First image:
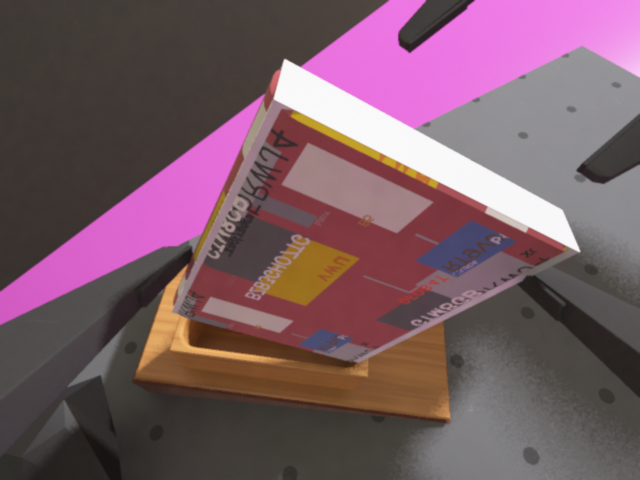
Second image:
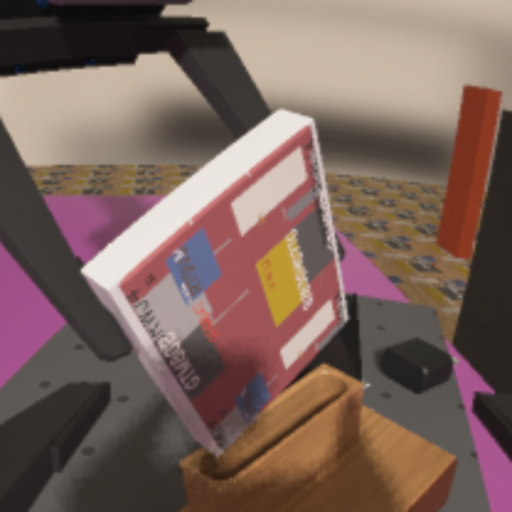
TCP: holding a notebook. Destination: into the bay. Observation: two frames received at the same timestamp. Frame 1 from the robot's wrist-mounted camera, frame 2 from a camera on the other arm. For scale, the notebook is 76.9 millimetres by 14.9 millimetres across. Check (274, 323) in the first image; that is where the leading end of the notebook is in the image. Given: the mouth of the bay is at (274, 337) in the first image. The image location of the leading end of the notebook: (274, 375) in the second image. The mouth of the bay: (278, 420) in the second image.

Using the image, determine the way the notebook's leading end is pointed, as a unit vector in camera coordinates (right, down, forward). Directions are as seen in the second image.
[0.22, 0.54, 0.81]
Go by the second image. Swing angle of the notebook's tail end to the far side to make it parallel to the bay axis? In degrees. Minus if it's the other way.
+19
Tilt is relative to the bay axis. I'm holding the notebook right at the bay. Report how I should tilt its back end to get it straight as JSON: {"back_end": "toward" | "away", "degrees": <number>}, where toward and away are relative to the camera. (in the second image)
{"back_end": "away", "degrees": 19}
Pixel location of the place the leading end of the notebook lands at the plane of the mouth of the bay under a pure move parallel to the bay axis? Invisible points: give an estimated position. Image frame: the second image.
(276, 419)
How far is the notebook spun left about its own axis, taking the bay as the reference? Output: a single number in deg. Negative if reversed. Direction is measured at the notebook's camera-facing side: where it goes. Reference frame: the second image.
0
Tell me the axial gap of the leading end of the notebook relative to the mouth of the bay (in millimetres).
22.6 mm
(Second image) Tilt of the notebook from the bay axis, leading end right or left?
Right
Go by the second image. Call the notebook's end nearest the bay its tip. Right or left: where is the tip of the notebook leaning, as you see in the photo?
right
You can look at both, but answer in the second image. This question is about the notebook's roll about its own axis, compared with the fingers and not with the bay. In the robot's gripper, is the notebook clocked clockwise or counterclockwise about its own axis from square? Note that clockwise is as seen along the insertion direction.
Clockwise
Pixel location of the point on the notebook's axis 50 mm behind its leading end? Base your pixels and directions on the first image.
(340, 263)
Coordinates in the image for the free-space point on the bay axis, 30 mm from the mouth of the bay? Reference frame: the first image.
(275, 315)
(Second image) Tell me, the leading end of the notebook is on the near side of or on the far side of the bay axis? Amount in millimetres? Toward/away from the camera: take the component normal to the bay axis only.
Far side, 0.6 mm
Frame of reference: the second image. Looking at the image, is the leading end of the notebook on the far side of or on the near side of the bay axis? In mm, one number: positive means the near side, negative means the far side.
-0.6
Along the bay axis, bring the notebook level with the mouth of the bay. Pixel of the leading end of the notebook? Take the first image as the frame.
(273, 339)
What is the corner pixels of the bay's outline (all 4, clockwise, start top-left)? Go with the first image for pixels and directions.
(189, 307), (362, 331), (360, 369), (178, 344)
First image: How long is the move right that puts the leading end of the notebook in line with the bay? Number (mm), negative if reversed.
+0.1
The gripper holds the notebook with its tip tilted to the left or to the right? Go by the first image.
The tip is tilted to the left.
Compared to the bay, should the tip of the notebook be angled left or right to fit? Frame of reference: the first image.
Right.
